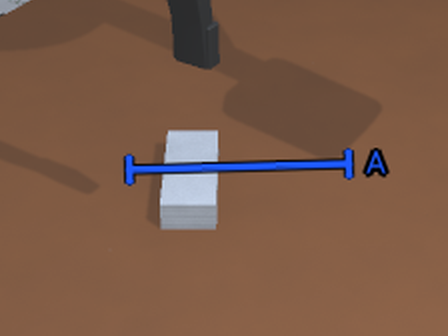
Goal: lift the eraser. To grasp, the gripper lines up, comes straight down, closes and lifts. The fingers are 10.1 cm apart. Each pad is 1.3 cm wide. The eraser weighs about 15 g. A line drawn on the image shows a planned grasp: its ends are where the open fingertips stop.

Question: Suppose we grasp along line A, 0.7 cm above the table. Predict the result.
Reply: It's held firmly, and lifts cleanly.
